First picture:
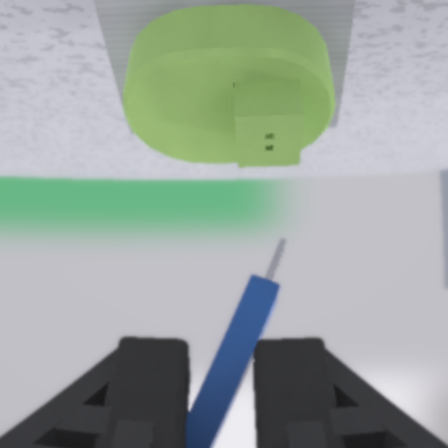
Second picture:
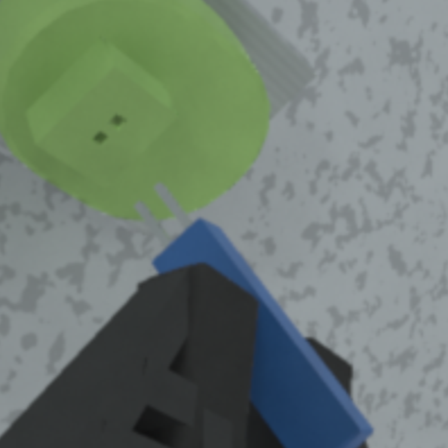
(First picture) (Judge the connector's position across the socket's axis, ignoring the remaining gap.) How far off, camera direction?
1.9 mm too far from the camera.

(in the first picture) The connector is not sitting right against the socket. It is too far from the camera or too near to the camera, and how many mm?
Too far from the camera, by 1.9 mm.

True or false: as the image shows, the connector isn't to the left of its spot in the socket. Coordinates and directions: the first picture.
True

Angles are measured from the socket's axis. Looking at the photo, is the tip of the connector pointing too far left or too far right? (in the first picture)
It's pointing too far right.
